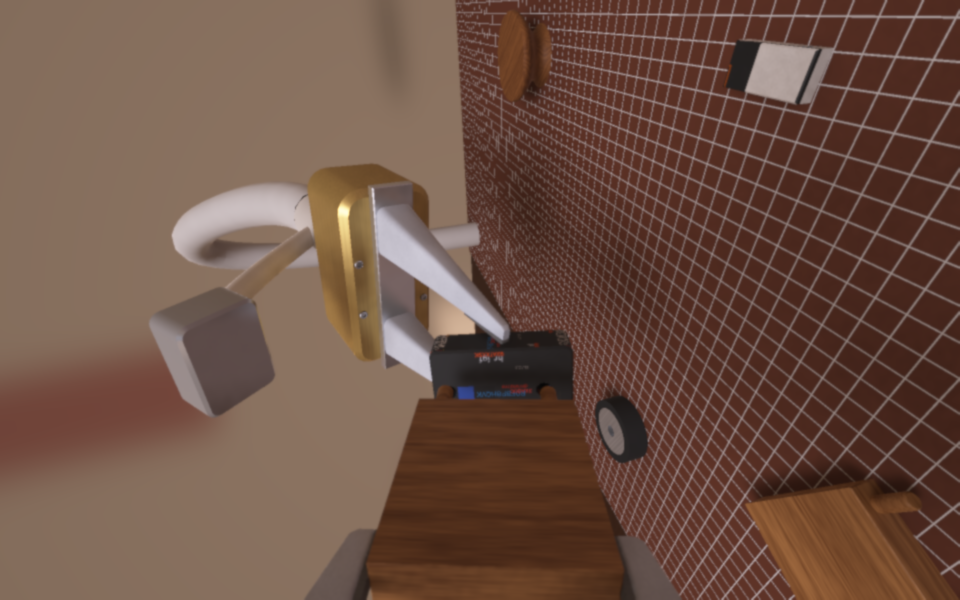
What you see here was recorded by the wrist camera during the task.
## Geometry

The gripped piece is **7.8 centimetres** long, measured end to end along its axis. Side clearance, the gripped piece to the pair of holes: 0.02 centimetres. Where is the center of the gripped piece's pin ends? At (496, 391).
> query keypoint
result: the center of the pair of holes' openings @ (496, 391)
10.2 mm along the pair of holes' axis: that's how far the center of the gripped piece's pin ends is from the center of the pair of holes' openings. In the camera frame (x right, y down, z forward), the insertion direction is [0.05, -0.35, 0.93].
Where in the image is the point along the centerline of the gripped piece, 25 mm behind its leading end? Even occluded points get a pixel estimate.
(495, 432)
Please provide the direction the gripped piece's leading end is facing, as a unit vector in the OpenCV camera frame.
[0.05, -0.35, 0.93]
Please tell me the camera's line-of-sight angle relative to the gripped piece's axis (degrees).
33
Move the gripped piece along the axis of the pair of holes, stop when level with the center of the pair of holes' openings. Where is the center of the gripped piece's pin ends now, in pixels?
(496, 377)
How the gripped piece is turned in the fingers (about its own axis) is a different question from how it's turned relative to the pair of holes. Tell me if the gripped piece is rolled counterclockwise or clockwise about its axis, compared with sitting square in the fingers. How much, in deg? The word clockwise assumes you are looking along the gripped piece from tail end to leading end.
0°
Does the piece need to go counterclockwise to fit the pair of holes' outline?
Yes
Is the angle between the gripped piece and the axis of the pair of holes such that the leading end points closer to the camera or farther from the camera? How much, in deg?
0°
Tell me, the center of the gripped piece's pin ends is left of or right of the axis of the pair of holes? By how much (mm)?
0.1 mm right
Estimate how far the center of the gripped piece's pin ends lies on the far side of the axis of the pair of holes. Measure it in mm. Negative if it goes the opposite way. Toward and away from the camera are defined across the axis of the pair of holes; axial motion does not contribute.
-6.6
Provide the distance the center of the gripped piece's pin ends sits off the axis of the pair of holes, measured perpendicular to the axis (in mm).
6.6
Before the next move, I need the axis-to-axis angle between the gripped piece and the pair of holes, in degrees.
0
